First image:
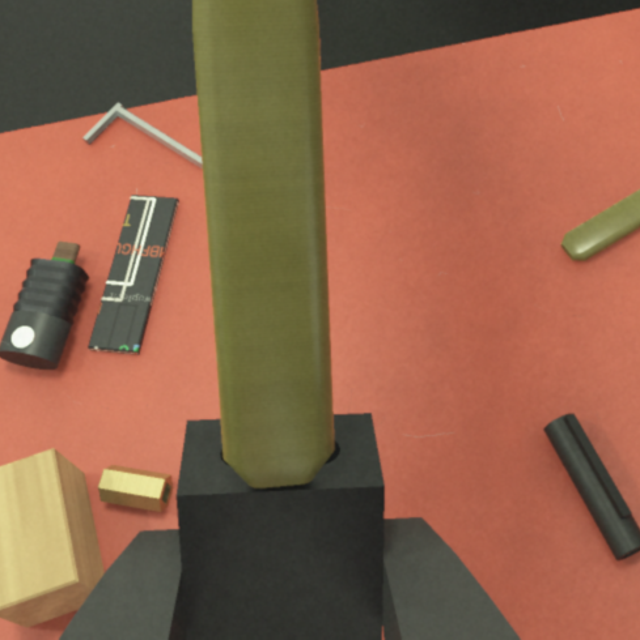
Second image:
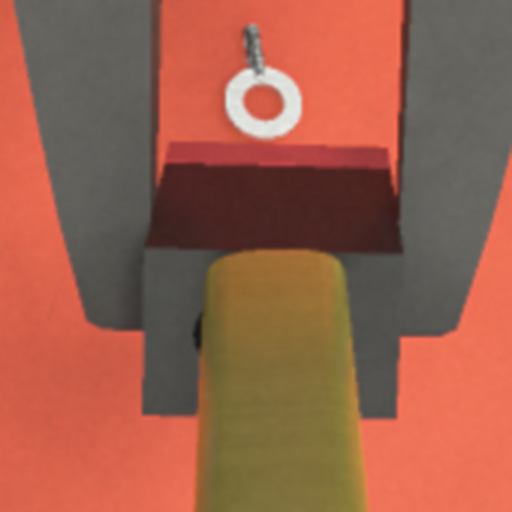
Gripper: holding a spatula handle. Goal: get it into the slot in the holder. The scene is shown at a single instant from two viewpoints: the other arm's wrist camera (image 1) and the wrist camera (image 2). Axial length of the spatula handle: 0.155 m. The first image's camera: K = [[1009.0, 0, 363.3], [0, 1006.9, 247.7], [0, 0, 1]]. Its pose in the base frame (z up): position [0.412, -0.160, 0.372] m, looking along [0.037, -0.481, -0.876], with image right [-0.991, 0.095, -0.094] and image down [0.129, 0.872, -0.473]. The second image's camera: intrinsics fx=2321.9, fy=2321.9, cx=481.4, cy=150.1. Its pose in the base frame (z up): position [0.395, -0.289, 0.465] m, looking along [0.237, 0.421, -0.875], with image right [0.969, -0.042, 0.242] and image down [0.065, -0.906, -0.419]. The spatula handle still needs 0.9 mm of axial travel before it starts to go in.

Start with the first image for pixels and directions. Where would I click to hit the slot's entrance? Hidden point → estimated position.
[280, 451]

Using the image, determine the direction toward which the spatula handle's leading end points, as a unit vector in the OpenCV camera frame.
[0.03, 0.96, 0.28]

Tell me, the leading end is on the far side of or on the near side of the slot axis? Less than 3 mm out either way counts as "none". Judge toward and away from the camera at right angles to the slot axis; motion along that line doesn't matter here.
Near side

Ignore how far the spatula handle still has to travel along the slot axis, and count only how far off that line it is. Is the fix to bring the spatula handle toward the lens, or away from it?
Away from the lens, 7.9 mm.

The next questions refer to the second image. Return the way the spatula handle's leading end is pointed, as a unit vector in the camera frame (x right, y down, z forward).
[-0.09, -0.33, 0.94]

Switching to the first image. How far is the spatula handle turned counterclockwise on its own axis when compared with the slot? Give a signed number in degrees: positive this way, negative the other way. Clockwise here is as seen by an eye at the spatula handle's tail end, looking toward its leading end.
+3

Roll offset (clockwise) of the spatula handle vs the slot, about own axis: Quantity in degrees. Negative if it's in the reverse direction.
-3

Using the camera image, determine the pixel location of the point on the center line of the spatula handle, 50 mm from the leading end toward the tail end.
[259, 95]

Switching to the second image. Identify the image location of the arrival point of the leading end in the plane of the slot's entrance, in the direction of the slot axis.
[274, 263]

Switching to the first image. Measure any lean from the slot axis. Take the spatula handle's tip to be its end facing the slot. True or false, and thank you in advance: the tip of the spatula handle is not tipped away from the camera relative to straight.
True

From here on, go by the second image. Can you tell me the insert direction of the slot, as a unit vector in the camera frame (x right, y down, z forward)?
[-0.07, -0.24, 0.97]

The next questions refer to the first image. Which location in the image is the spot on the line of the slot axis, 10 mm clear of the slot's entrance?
[278, 387]

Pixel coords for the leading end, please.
[280, 479]

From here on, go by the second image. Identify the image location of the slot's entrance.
[272, 335]

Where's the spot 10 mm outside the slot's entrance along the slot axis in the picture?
[271, 367]

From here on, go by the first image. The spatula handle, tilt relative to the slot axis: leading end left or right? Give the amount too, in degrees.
Right, 1°

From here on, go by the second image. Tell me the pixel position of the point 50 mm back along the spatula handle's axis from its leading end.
[280, 493]

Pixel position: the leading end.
[274, 265]

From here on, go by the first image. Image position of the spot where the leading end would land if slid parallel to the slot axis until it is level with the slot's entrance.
[280, 485]
